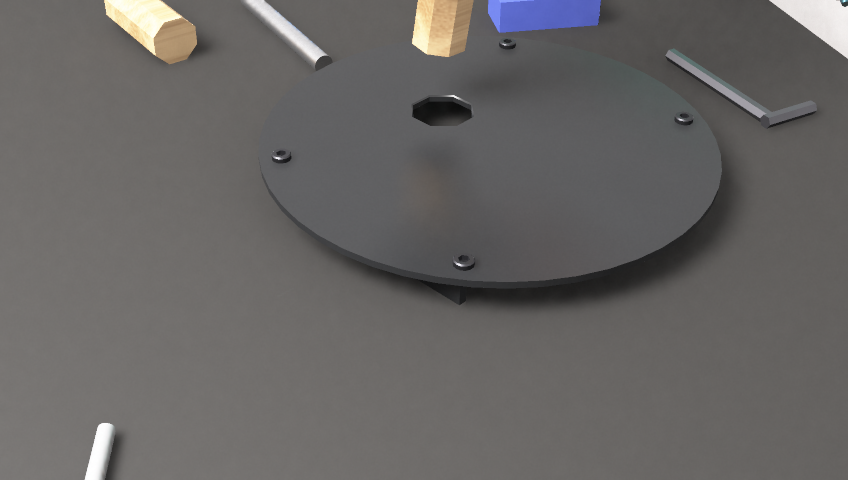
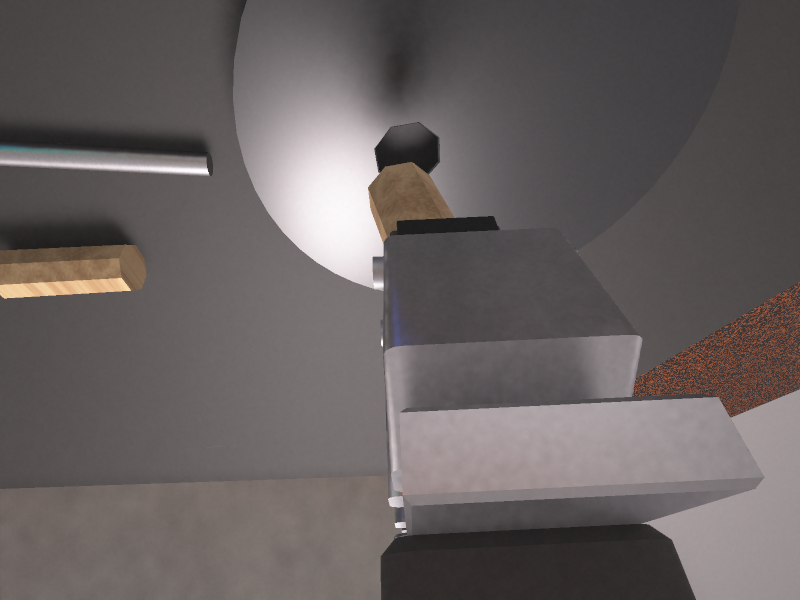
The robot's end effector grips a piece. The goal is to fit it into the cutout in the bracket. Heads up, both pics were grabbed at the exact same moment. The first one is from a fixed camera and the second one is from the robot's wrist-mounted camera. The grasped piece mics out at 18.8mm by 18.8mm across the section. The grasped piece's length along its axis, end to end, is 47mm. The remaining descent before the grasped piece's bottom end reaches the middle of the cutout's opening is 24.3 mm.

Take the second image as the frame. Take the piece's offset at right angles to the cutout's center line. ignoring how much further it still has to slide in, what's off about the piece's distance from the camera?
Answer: it's too close
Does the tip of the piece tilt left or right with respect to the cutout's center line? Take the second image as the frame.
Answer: left
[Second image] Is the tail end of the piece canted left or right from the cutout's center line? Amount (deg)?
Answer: right, 8.4°
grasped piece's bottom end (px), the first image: (439, 41)
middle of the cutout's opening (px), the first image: (442, 110)
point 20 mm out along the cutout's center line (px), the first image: (443, 60)
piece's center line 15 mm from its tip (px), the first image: (444, 4)
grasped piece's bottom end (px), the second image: (399, 192)
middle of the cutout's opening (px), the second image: (408, 155)
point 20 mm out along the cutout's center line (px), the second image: (417, 190)
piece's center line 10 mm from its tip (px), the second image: (409, 212)
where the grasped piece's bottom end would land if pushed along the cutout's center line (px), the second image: (390, 149)
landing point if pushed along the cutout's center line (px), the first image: (437, 101)
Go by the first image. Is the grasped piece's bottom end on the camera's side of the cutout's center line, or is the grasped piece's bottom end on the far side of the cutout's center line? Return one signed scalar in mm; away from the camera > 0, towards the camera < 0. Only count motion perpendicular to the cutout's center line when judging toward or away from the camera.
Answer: 6
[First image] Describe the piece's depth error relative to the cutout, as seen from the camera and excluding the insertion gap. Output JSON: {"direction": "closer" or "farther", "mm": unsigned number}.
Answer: {"direction": "farther", "mm": 6}
